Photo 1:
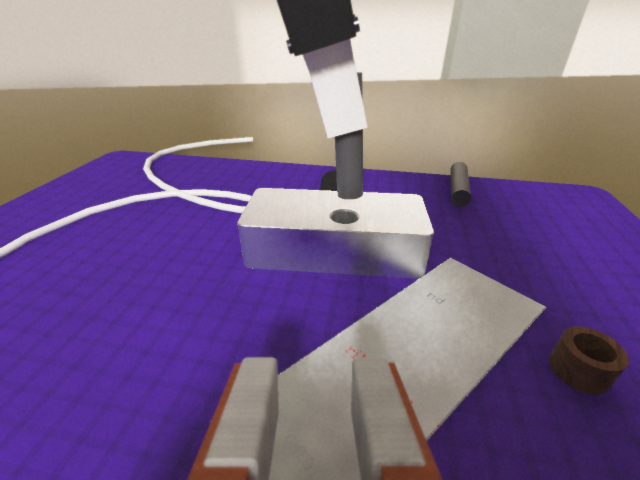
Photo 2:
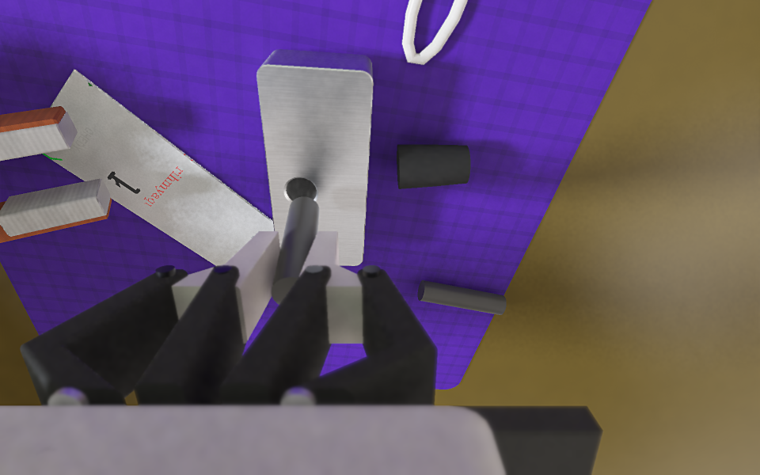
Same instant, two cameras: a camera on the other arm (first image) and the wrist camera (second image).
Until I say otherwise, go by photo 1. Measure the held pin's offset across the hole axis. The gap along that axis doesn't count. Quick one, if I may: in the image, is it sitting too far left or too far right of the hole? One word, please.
right

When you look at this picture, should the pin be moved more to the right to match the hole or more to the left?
left

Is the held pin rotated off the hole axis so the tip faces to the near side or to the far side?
Near side

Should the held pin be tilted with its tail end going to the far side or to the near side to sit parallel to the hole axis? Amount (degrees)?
Near side, 3°

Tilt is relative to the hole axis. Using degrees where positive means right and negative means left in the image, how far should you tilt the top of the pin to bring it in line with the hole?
5°

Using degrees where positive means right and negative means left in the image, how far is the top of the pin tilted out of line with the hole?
-5°

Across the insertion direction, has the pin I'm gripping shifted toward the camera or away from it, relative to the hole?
It has shifted away from the camera.

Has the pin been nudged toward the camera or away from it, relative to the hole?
Away from it
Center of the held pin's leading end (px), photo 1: (350, 194)
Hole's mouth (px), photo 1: (344, 216)
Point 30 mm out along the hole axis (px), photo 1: (347, 161)
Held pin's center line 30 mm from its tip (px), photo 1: (348, 134)
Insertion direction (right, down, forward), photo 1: [0.00, 0.83, 0.56]
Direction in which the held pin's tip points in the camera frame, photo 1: [0.07, 0.86, 0.50]
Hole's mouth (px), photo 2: (301, 192)
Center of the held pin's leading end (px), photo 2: (304, 210)
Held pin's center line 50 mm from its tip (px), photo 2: (293, 282)
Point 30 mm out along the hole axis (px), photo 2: (291, 230)
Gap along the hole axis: 11.3 mm
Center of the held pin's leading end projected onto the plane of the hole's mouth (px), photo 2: (307, 196)
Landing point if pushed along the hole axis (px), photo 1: (349, 213)

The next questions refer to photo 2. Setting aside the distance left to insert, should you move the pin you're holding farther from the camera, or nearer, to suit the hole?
Nearer

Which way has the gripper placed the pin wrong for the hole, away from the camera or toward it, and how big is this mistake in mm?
Away from the camera, 1.6 mm.
